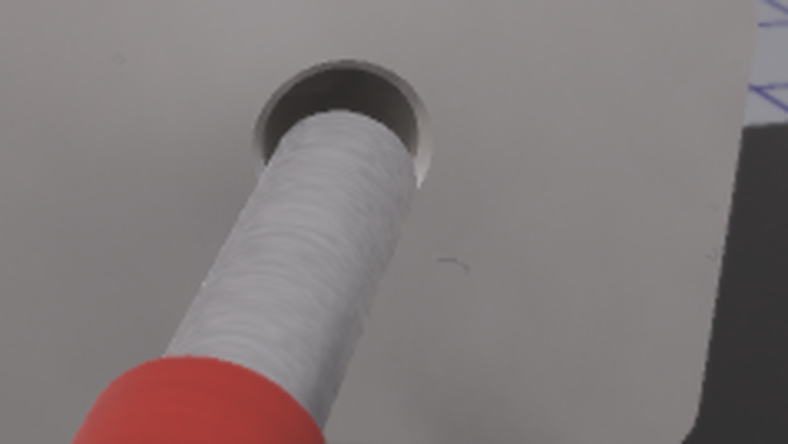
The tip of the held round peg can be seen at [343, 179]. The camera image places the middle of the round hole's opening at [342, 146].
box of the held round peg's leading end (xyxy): [272, 111, 416, 244]
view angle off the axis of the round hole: 23°
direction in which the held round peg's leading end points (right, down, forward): [0.25, -0.46, 0.85]
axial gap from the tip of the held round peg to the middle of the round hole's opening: 8.5 mm
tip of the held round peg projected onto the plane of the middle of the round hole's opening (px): [331, 144]
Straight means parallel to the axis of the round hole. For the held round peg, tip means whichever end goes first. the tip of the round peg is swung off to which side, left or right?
right
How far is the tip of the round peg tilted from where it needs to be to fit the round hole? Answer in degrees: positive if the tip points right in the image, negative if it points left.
+19°
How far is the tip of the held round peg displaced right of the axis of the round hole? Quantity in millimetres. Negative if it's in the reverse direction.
-0.9
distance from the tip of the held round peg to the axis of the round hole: 1.0 mm
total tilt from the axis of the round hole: 19°
